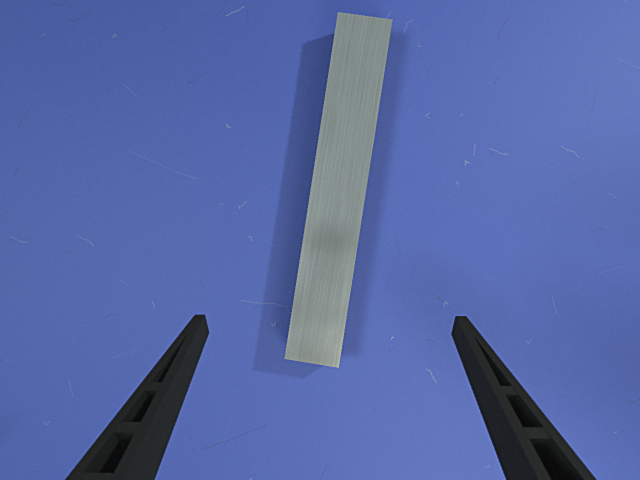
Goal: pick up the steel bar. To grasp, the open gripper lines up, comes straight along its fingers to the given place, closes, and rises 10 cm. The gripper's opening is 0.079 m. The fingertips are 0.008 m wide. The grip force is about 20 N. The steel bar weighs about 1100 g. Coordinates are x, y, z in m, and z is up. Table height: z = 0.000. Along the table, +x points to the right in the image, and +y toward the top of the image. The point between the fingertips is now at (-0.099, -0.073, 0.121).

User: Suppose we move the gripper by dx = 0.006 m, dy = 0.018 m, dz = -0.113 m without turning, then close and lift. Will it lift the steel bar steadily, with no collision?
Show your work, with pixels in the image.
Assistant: Open fingertips: (277, 253) and (400, 253)
Their height above the table: 0.008 m
Way in: clear.
The fingers overlap it by 0.016 m from their tips.
Width at the pads: 0.034 m
Once gripped, the pads press on it about 5° from head-on.
Weight: about 1100 g
Center of mass: (337, 192)
That's more twist than the pads can resist.
Answer: No
